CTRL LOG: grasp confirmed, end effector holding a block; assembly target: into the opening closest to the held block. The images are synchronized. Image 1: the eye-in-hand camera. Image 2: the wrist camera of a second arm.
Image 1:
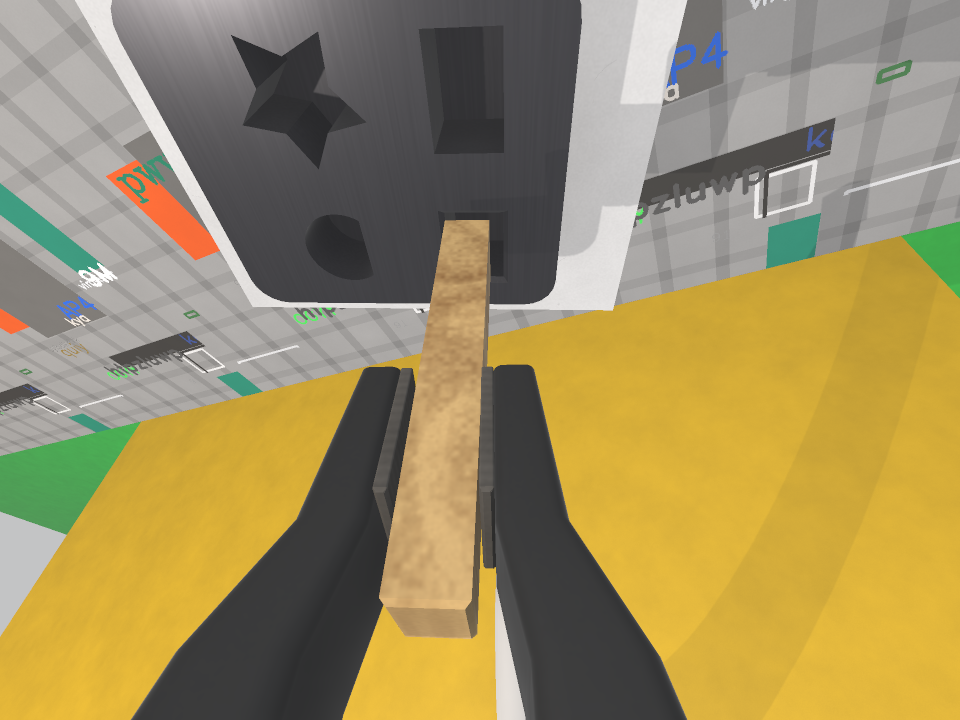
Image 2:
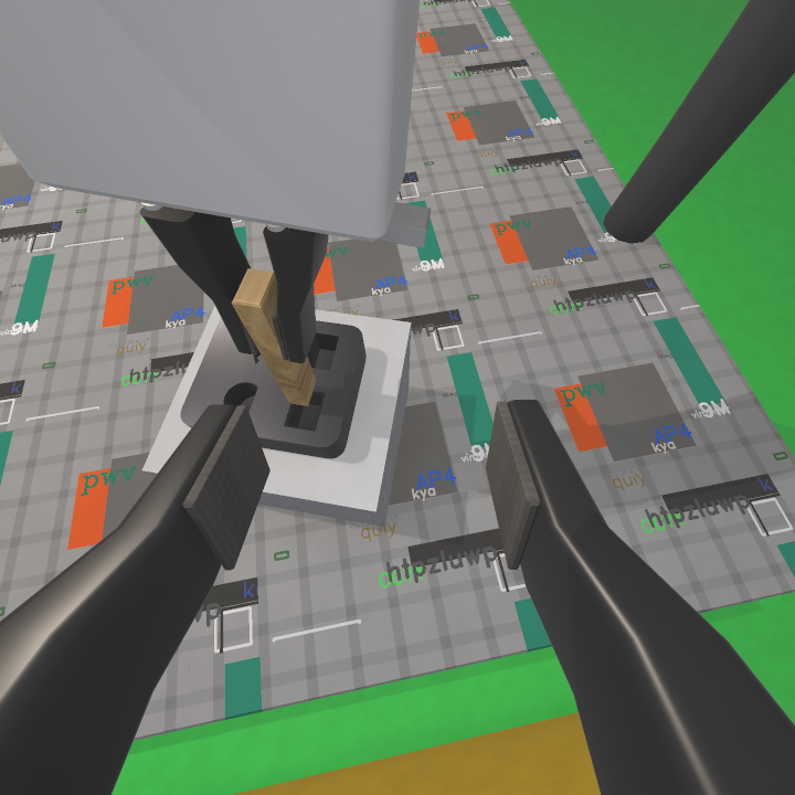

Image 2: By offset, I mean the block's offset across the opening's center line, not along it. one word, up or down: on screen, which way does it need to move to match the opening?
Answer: down

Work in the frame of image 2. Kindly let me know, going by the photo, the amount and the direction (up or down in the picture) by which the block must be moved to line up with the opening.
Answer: Down, 6.7 mm

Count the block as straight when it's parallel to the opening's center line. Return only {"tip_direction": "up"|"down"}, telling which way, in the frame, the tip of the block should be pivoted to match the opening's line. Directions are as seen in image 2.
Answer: {"tip_direction": "up"}

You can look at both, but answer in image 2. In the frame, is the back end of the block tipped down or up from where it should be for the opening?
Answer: up

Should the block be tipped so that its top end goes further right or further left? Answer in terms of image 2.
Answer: left

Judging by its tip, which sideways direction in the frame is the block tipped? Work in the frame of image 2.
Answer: Left
